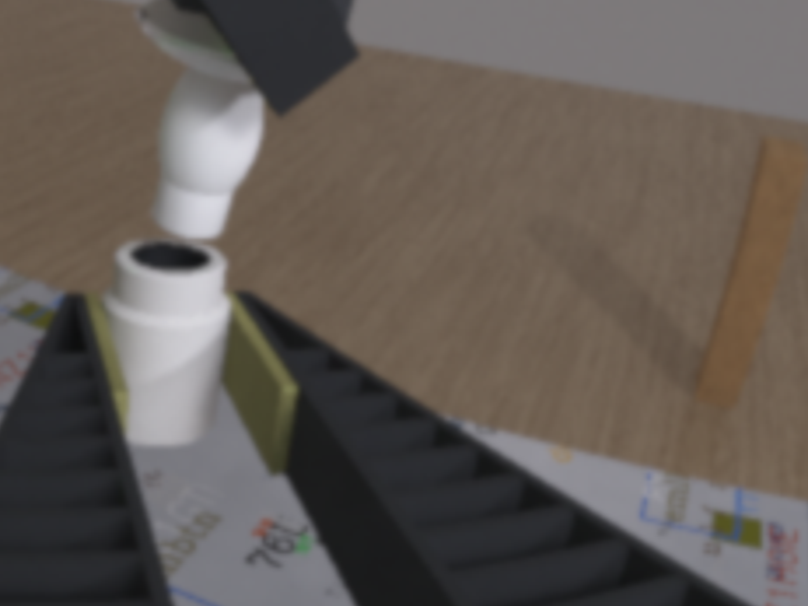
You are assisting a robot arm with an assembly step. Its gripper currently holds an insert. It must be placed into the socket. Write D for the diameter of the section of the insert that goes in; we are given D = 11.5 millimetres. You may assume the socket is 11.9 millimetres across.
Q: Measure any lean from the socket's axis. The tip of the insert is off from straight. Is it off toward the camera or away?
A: away
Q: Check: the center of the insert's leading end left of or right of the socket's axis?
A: right
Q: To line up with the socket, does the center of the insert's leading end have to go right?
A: no
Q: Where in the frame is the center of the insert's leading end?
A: (186, 222)
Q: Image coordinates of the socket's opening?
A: (170, 256)
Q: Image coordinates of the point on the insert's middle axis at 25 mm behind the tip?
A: (224, 75)
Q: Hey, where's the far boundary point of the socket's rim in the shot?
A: (171, 244)
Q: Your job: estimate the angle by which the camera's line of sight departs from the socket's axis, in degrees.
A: 69.0°
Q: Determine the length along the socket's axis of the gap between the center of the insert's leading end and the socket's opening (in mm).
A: 6.1 mm
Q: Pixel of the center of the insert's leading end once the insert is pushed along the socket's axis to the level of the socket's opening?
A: (183, 257)
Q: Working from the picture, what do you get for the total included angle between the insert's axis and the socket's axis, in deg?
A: 11.1°
